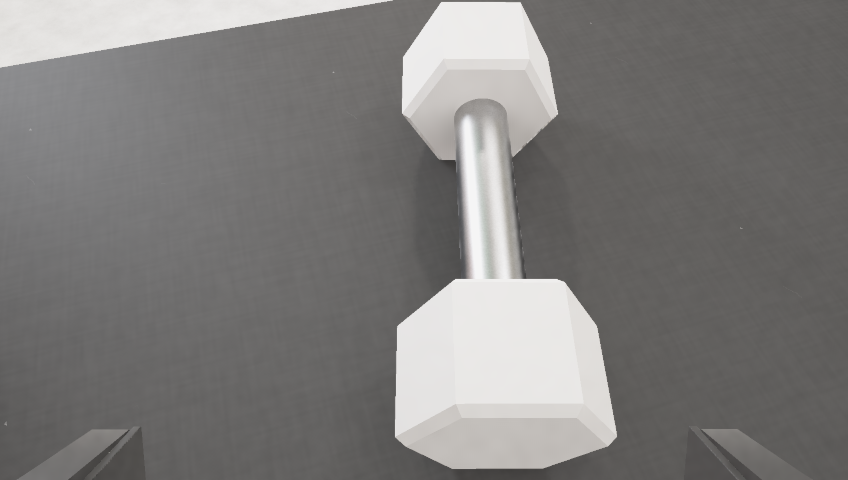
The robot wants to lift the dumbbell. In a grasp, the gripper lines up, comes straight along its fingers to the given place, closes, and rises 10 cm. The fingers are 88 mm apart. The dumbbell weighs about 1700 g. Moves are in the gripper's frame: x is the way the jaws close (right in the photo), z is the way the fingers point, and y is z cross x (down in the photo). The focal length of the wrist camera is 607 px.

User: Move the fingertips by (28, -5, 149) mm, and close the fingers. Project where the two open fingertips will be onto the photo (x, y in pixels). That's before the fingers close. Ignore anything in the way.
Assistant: (376, 247) and (594, 248)

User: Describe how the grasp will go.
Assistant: It slips out of the fingers as they lift.

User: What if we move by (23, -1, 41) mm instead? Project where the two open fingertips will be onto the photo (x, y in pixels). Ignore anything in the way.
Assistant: (326, 357) and (709, 357)

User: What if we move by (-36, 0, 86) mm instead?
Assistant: (152, 302) and (444, 303)
